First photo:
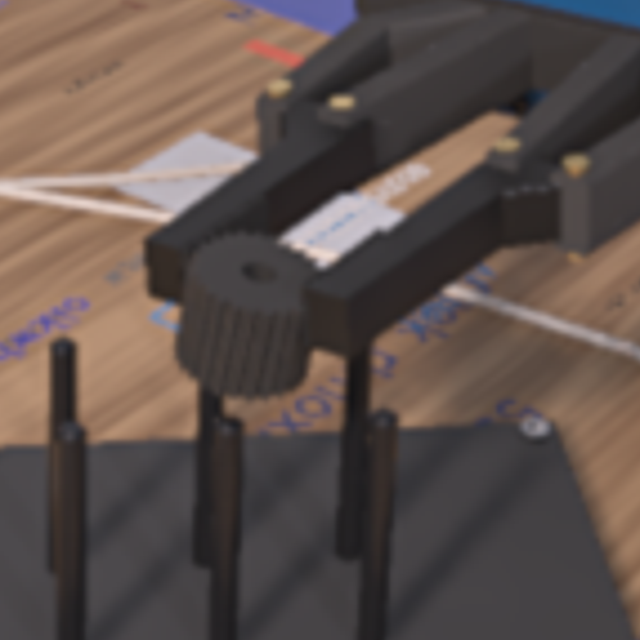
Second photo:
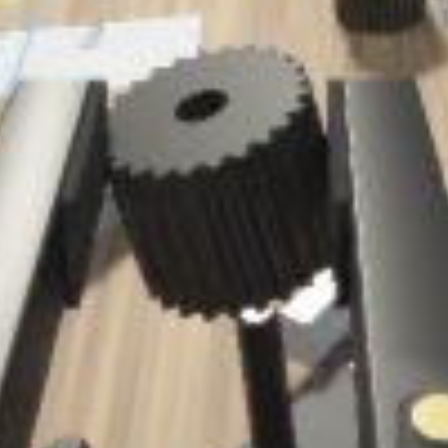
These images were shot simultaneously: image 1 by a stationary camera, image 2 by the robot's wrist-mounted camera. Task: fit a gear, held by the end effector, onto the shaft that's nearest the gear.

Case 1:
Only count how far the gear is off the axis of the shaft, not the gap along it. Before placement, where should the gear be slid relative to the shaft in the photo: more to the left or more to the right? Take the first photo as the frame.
It should be slid more to the left.
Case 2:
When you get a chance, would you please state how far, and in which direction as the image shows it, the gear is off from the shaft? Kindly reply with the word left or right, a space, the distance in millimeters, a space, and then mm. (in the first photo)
right 1.5 mm
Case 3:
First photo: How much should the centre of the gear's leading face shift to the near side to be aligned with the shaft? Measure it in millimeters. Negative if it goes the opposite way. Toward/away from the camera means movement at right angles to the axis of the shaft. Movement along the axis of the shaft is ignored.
2.4
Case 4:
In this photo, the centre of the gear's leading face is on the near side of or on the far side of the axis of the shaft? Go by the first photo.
Far side
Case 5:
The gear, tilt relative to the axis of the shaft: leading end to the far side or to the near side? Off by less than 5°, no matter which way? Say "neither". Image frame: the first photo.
neither
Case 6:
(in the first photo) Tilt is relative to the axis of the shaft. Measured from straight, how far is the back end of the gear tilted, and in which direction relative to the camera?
3°, toward the camera
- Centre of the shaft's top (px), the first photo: x=230, y=420
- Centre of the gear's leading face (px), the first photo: x=240, y=359
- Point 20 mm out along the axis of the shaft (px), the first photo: x=233, y=325
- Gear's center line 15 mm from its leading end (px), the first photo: x=255, y=291
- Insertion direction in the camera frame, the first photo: [-0.04, 0.92, 0.40]
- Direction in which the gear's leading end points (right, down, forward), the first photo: [-0.18, 0.88, 0.45]
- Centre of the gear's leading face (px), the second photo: x=246, y=244
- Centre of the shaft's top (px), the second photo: x=256, y=311
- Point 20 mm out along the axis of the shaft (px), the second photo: x=236, y=165
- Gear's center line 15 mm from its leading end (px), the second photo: x=211, y=136
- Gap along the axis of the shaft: 11.4 mm
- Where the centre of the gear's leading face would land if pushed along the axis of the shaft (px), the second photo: x=257, y=326
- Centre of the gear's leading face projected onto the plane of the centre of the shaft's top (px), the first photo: x=238, y=412
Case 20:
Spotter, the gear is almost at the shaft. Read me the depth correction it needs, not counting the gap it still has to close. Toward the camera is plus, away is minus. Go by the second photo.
-2.8 mm
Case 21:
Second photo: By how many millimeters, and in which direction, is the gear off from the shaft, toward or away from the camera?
2.8 mm toward the camera
